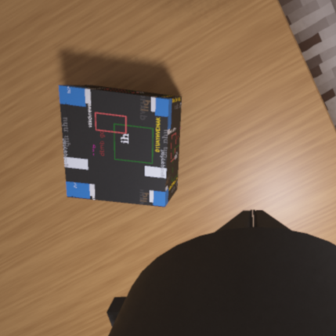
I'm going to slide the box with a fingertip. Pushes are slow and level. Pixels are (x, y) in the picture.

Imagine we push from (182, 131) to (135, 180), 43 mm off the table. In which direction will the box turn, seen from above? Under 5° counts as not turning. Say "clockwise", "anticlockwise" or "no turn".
clockwise
